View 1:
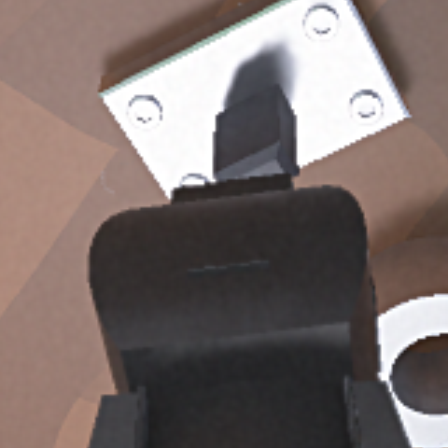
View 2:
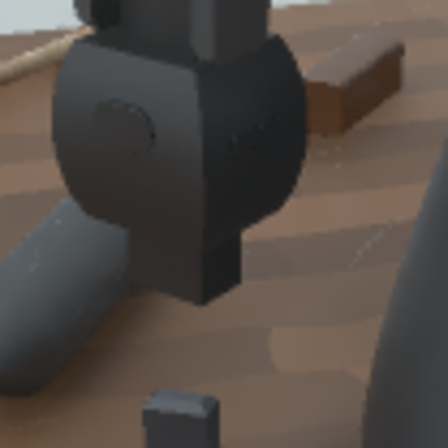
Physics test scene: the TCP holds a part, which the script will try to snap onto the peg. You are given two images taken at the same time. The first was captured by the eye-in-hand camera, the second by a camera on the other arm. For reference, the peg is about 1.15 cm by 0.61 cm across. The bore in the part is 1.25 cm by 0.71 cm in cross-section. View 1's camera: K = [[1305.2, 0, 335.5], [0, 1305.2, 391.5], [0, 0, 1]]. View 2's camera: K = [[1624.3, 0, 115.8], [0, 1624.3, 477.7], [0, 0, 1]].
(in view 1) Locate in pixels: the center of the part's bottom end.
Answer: [236, 213]
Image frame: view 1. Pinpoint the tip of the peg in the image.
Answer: [255, 179]
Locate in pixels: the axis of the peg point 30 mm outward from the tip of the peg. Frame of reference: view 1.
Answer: [254, 291]
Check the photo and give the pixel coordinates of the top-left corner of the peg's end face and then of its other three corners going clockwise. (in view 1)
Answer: [224, 183], [275, 159], [285, 175], [235, 199]
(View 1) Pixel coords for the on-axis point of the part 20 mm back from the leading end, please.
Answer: [240, 297]
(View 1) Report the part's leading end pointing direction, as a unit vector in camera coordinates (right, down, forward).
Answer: [-0.09, -0.62, 0.78]
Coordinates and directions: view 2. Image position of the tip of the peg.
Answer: [179, 395]
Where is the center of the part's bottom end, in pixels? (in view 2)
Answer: [185, 282]
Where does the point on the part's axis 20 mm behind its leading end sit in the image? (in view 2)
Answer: [180, 168]
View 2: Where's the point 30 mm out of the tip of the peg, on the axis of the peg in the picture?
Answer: [169, 229]
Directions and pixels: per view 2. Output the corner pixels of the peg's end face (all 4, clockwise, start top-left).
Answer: [159, 388], [206, 394], [200, 402], [152, 396]
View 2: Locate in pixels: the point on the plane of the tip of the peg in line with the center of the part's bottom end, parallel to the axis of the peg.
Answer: [191, 380]
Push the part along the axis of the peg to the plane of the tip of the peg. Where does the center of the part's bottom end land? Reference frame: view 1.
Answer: [238, 150]
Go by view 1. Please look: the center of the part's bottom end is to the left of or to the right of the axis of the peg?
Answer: Left
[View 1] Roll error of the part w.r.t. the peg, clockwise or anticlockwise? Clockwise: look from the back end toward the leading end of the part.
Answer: Clockwise
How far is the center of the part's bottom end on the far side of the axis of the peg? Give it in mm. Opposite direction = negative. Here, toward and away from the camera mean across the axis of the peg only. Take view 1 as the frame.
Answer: -4.7
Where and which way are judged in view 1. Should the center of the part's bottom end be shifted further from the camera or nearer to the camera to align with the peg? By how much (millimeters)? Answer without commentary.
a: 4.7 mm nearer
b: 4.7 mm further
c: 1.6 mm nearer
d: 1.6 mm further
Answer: b
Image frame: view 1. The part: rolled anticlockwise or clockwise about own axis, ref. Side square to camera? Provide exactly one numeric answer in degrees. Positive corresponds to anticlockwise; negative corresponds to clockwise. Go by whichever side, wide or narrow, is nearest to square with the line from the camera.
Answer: 5.3
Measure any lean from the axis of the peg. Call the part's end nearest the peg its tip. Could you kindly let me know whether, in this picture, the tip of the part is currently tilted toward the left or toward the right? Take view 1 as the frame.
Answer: The tip is tilted toward the left.
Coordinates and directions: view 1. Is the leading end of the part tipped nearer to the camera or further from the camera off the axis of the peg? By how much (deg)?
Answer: 0.6° nearer
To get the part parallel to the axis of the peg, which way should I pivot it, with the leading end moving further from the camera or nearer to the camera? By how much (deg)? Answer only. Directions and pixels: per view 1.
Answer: 0.6° further
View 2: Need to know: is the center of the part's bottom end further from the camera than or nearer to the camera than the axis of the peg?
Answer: Further
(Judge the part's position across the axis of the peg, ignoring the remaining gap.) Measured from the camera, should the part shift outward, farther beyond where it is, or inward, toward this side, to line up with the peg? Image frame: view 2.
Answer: Inward
